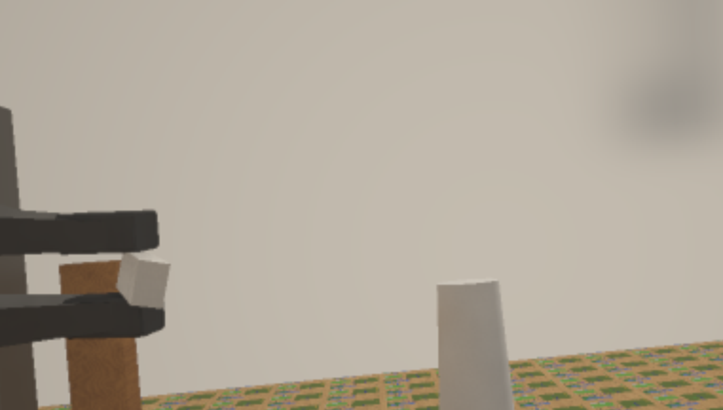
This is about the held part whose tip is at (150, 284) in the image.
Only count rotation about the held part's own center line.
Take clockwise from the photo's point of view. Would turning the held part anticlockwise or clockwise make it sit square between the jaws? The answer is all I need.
anticlockwise
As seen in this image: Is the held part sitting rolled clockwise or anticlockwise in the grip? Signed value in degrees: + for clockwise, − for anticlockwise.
14
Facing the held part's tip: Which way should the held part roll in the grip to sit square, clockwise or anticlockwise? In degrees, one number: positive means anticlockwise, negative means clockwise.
14
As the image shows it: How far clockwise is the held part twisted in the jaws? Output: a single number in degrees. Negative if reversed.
14
